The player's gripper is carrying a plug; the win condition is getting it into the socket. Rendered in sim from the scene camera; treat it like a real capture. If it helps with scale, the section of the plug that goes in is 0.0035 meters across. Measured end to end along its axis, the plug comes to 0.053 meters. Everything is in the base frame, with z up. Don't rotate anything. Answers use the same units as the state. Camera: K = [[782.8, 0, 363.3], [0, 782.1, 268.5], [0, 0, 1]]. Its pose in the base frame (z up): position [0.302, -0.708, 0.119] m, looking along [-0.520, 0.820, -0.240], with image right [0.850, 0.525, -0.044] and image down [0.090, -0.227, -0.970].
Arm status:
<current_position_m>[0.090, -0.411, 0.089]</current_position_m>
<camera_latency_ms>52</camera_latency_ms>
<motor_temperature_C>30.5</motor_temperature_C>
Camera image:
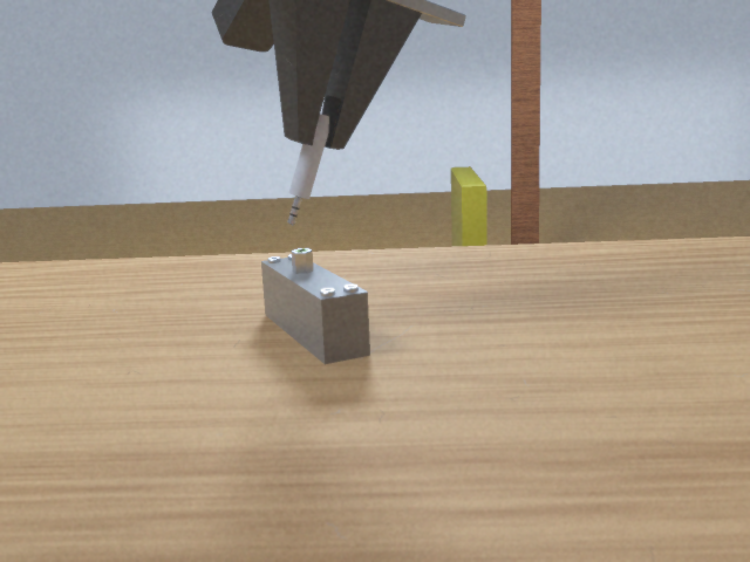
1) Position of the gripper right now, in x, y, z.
[0.090, -0.411, 0.089]
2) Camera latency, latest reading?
52 ms
